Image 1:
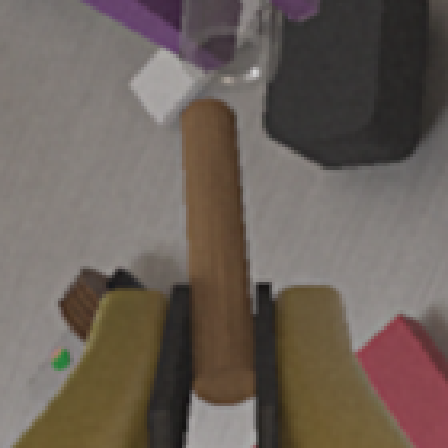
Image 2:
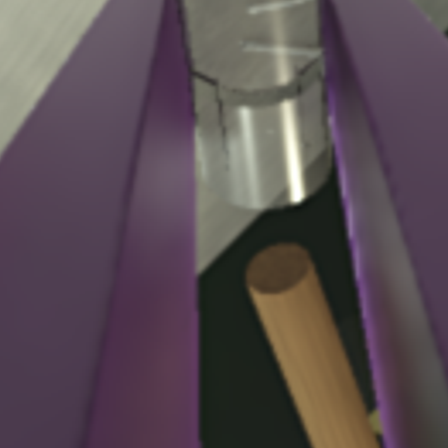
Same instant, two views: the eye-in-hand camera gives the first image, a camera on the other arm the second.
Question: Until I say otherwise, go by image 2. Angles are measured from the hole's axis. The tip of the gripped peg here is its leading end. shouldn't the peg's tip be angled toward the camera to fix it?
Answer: yes

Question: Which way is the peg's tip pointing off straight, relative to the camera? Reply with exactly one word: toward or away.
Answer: away

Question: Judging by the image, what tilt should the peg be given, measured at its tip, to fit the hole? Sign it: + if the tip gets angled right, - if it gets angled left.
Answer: 11°

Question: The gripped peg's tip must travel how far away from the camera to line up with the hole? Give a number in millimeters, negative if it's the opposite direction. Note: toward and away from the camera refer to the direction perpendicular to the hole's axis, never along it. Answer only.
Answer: 3
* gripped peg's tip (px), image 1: (208, 119)
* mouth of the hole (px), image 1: (229, 59)
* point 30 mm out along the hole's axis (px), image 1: (215, 256)
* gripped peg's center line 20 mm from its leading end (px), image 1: (216, 237)
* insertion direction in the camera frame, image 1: [0.01, -0.85, 0.52]
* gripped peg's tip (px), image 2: (277, 268)
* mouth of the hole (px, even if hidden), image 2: (266, 162)
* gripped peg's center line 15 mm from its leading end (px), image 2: (318, 372)
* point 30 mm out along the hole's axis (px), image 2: (290, 372)
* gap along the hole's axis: 11 mm
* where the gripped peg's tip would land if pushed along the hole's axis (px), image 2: (267, 181)
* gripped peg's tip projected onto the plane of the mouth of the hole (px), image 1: (214, 48)

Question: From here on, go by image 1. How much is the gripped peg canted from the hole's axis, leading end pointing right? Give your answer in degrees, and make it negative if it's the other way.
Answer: -5

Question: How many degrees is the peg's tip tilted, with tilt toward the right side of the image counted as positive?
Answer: -5°
